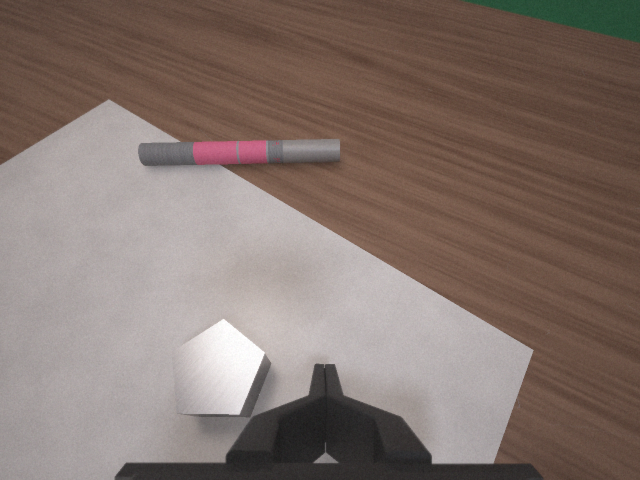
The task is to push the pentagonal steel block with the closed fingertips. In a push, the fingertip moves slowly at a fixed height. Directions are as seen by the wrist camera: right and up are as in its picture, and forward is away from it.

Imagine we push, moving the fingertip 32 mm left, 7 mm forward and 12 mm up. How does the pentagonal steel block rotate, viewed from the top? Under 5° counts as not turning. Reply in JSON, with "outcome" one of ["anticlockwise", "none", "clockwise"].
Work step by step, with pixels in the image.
The push goes from [324, 388] to [257, 356].
In the image, it goes mostly left.
The center of mass is at [222, 372].
The push's line passes above the center of mass.
Pushing left, above the center of mass, turns it counterclockwise.
Answer: {"outcome": "anticlockwise"}

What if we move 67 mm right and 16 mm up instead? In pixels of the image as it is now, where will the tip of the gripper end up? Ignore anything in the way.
[470, 353]

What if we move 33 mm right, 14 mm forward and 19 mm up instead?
[389, 337]

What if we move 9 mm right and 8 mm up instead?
[343, 370]
